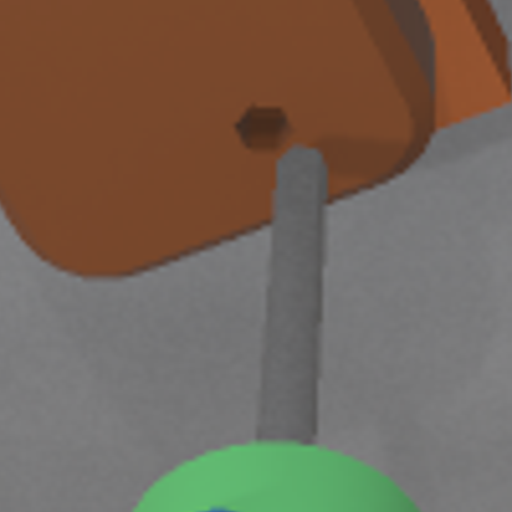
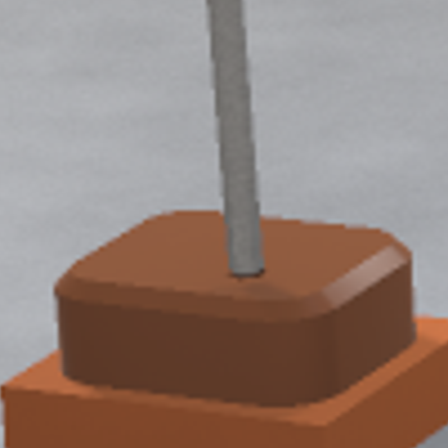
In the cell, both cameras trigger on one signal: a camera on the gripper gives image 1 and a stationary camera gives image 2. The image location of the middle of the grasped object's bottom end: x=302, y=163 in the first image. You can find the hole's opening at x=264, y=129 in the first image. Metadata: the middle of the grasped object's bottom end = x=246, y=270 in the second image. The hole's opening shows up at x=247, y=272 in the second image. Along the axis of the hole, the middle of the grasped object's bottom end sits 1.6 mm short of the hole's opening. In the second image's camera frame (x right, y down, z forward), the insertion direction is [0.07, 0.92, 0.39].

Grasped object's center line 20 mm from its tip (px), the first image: x=293, y=316
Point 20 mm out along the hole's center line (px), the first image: x=253, y=277
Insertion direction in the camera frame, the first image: [-0.01, -0.57, 0.82]
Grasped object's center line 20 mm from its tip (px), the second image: x=233, y=104
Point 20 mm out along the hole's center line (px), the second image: x=235, y=107
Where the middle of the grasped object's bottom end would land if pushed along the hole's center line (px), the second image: x=247, y=283
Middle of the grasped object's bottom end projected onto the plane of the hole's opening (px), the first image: x=303, y=153
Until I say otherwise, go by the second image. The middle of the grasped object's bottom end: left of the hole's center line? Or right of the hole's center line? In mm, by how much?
0 mm
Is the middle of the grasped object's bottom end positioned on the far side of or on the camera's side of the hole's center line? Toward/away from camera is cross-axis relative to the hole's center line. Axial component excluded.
Camera's side
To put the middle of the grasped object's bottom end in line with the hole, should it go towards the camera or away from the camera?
Away
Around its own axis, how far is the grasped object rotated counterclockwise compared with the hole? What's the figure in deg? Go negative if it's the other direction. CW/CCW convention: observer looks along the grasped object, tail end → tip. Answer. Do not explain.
-8.3
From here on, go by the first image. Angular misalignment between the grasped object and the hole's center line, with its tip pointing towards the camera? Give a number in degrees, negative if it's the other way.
0.2
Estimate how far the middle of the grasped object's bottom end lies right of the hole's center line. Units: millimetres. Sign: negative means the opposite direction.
3
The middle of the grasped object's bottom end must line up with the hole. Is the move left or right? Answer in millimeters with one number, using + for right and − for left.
-3
